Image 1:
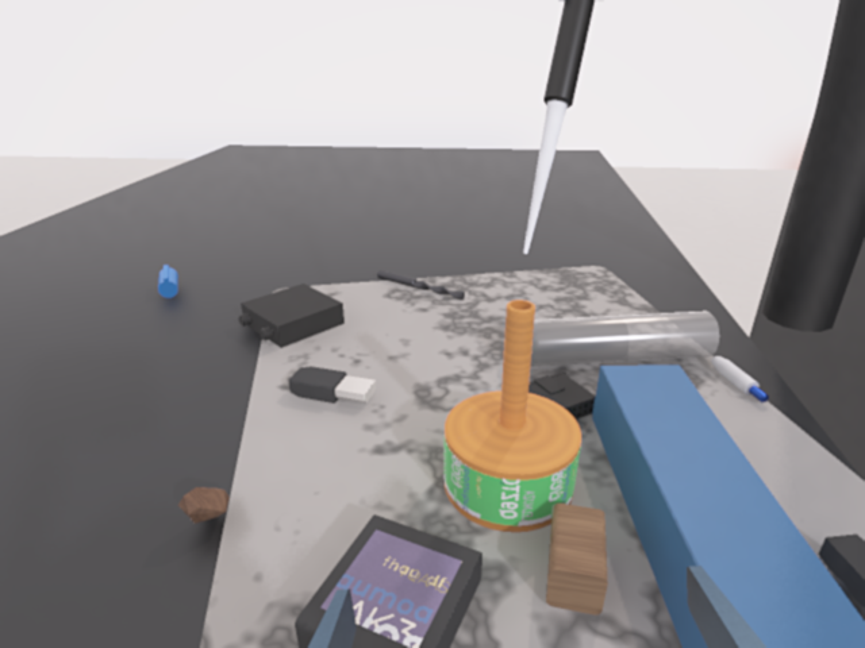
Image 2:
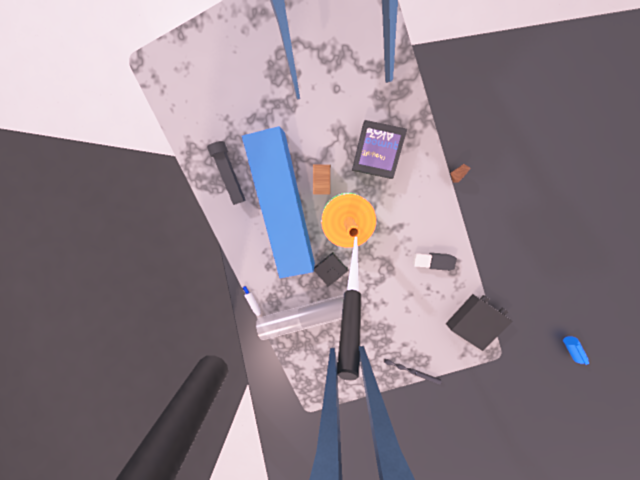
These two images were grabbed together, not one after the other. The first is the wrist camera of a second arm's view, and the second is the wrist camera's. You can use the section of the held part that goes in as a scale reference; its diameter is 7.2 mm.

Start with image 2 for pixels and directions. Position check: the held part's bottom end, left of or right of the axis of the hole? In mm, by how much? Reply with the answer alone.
left, 0.2 mm
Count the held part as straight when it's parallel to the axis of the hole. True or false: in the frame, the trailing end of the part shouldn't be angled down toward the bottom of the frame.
True
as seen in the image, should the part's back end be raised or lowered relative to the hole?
it should be raised.
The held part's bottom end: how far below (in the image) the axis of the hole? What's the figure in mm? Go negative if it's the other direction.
-0.3
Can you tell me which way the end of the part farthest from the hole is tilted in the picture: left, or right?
Left
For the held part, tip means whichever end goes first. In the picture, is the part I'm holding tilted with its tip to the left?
No
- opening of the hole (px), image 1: (521, 305)
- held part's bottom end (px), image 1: (525, 253)
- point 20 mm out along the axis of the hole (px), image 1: (524, 255)
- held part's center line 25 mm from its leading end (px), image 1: (539, 185)
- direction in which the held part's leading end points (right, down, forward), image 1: [-0.20, 0.98, 0.06]
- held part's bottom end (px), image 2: (356, 237)
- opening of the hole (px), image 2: (353, 232)
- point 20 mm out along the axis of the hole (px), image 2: (356, 237)
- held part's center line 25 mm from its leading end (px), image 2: (354, 260)
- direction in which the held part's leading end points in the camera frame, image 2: [0.17, -0.64, 0.75]
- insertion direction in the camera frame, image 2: [0.06, -0.23, 0.97]
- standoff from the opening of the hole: 21.0 mm
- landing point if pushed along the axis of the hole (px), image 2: (353, 232)
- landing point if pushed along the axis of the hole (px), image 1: (521, 305)
